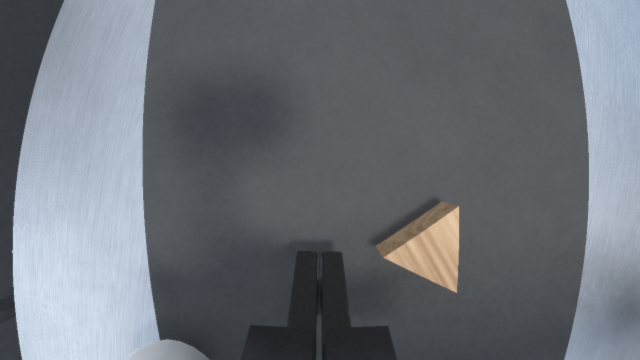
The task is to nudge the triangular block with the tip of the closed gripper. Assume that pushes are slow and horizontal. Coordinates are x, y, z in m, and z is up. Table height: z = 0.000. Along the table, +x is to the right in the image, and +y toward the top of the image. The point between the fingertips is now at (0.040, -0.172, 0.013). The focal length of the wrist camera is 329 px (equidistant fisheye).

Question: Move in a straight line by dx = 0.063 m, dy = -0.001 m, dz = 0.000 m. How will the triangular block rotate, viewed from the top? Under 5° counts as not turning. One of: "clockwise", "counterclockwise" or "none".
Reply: counterclockwise

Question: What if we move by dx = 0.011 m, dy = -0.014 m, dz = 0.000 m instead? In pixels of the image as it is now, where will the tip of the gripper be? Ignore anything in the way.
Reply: (341, 294)

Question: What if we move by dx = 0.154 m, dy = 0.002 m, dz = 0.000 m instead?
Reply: (568, 248)

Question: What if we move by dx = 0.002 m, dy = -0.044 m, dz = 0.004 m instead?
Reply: (323, 347)
